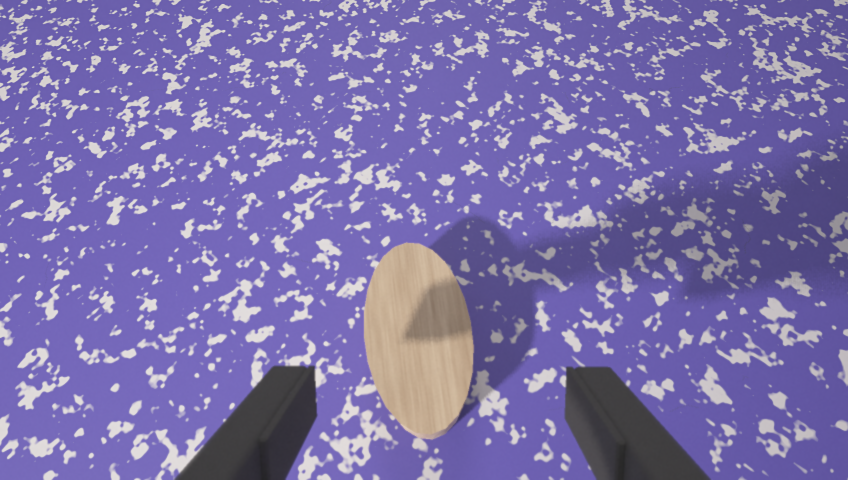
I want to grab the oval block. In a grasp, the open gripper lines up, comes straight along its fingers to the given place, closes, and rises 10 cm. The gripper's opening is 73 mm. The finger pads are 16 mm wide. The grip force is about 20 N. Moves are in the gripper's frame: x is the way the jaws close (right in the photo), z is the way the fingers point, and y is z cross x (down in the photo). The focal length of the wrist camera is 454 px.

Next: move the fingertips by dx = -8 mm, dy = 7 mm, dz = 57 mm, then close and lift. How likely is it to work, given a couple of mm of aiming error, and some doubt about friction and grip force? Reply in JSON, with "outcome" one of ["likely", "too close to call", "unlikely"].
{"outcome": "likely"}

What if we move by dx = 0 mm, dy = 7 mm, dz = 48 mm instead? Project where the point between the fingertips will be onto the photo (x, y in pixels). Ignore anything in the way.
(439, 350)

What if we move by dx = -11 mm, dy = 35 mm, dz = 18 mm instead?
(408, 462)
